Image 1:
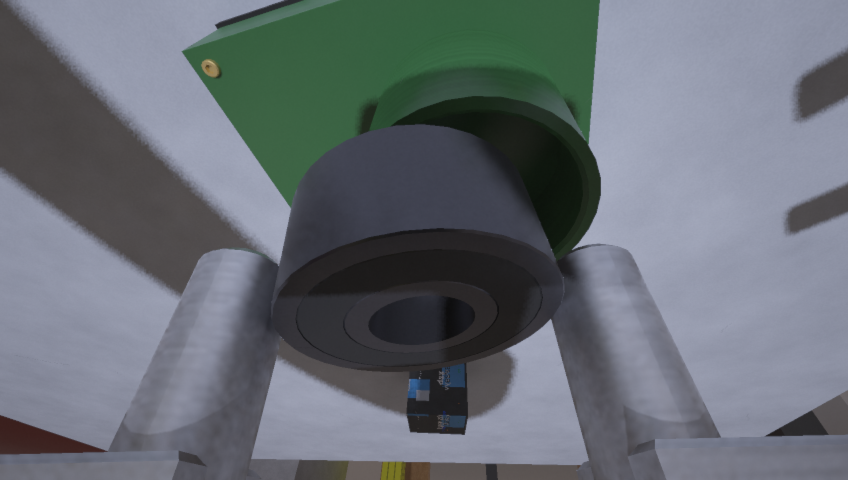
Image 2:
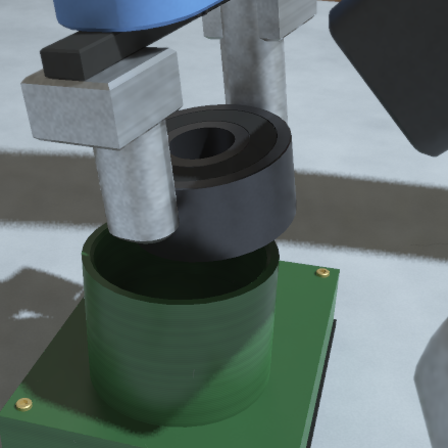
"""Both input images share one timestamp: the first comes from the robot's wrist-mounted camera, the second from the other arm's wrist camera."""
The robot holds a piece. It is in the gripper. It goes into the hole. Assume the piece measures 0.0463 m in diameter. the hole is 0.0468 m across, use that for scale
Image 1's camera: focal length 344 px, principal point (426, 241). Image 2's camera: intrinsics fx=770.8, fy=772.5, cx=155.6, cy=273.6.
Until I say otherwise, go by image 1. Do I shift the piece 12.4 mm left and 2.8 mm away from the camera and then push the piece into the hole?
Not yet. That move goes the wrong way. Tilt the piece's tail end 8° left and 5° towards the camera, pivoting on its leading end. Shift the piece 12.4 mm right and 2.8 mm away from the camera. Then slide it straight in.
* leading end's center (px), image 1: (412, 226)
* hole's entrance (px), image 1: (471, 216)
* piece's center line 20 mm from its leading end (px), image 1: (421, 315)
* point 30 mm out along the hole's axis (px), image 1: (479, 340)
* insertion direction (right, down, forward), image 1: [0.05, -0.71, 0.70]
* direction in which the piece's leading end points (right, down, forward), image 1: [-0.10, -0.77, 0.63]
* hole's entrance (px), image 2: (180, 250)
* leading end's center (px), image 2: (211, 212)
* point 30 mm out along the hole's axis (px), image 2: (180, 145)
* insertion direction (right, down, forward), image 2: [0.01, 0.85, 0.52]
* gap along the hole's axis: 6.6 mm
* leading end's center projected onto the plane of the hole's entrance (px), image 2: (210, 233)
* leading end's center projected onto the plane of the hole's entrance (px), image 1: (414, 205)
